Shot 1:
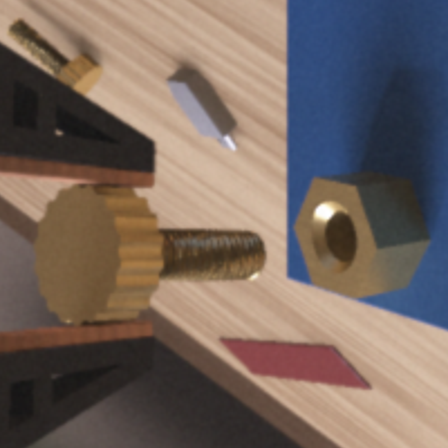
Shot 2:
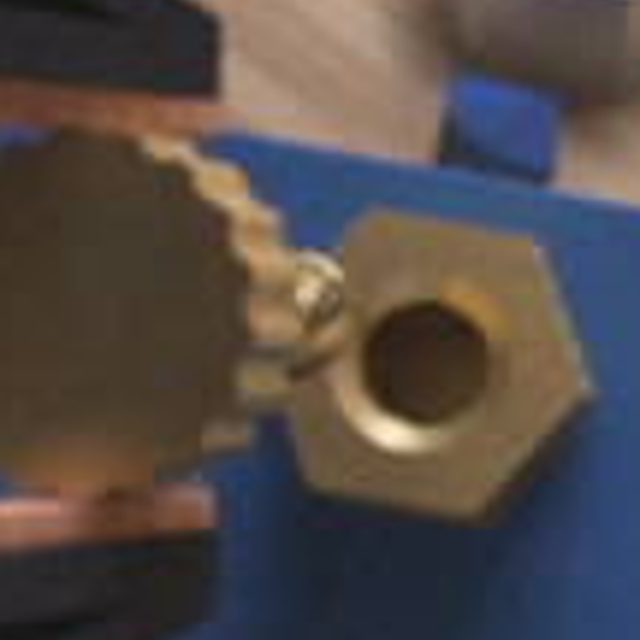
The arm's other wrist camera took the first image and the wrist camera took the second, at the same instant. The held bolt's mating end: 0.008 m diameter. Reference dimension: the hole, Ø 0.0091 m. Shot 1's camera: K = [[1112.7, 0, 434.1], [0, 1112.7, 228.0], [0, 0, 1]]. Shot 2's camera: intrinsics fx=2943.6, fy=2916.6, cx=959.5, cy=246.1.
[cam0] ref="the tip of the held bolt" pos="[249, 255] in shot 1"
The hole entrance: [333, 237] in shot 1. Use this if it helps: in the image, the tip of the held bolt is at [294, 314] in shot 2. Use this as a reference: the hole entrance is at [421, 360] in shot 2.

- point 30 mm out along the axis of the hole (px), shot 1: [183, 262]
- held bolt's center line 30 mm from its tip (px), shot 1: [89, 254]
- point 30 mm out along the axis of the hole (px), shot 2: [357, 294]
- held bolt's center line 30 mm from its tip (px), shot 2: [91, 314]
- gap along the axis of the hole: 21.1 mm
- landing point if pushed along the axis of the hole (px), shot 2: [345, 359]
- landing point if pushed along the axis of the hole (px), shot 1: [352, 237]
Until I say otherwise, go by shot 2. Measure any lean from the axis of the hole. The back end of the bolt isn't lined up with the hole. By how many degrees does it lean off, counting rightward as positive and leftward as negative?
-10°
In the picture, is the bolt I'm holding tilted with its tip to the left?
No
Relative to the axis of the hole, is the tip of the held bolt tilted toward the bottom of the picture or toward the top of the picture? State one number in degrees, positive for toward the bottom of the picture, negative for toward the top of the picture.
-8
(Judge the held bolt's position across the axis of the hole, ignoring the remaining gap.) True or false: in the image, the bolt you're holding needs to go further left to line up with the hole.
False
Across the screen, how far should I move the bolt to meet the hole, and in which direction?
5.1 mm to the right
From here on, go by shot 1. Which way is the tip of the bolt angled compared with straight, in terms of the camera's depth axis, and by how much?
Away from the camera, 11°
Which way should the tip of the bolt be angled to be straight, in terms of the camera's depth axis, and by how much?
Toward the camera, 11°
